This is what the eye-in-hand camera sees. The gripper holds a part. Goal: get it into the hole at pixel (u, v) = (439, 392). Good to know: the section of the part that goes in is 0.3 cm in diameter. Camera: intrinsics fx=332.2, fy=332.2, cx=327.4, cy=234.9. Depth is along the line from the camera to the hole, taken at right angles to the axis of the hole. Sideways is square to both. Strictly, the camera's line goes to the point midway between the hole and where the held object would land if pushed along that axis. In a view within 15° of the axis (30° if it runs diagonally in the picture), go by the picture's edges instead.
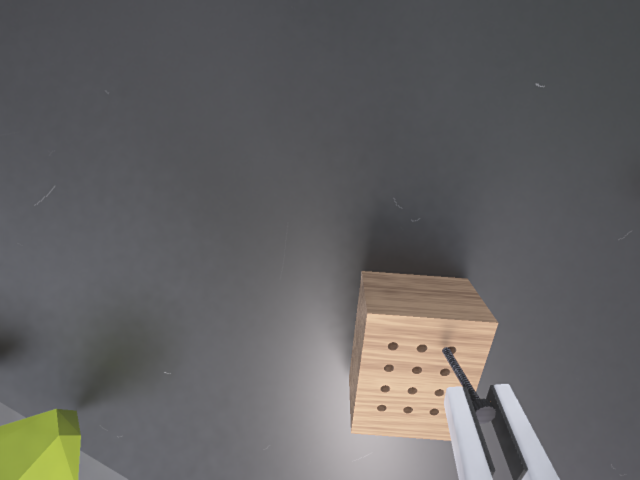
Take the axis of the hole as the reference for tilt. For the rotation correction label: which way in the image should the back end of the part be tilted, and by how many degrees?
Left, 7°
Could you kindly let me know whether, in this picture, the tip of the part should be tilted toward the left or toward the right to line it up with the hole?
The tip should be tilted toward the right.
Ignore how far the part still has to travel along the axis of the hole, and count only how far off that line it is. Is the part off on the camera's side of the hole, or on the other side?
the camera's side
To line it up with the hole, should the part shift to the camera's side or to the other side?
the other side
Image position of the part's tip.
(445, 349)
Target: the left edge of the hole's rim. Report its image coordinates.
(434, 394)
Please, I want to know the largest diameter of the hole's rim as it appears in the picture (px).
10
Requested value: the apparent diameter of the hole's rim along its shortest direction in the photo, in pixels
7
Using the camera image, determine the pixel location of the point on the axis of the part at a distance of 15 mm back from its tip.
(464, 382)
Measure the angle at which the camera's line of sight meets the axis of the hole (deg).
50
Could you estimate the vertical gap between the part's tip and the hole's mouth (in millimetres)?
1
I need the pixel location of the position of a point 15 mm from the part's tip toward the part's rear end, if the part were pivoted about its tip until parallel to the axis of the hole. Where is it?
(459, 382)
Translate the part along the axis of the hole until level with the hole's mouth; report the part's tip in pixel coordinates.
(444, 347)
